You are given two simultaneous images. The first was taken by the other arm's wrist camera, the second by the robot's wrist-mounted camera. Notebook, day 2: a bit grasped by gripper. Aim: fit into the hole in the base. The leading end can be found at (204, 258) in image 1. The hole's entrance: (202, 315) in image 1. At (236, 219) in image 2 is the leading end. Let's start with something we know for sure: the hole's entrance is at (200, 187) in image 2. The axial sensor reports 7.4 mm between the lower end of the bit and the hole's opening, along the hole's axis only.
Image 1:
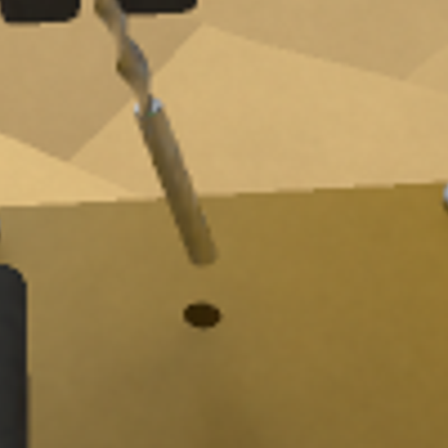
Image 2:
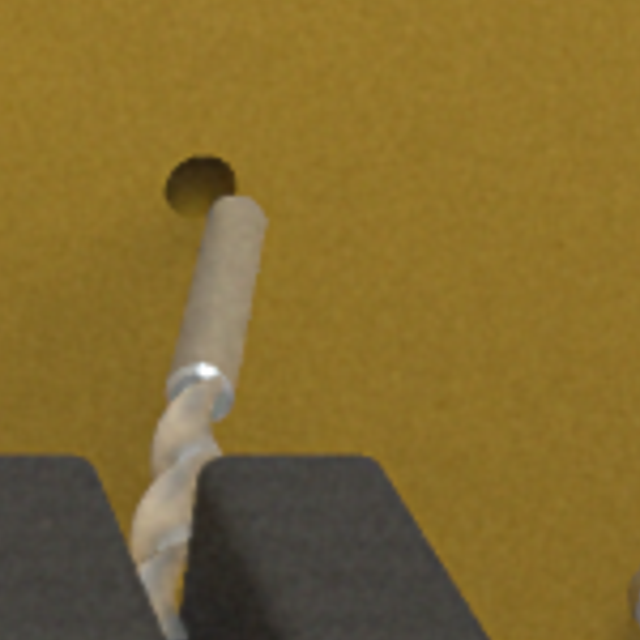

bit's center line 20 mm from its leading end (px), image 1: (155, 128)
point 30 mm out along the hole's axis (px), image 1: (222, 105)
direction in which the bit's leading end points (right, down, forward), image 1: [0.29, 0.76, 0.58]
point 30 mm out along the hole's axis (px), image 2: (355, 436)
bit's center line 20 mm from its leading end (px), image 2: (204, 369)
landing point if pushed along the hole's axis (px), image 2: (203, 167)
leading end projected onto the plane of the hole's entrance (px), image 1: (200, 307)
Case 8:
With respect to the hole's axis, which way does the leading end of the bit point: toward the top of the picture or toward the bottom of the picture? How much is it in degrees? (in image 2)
1 degree down
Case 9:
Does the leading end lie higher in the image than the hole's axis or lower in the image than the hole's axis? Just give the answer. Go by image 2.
higher
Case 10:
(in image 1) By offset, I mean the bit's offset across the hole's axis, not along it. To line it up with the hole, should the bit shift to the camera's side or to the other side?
the camera's side
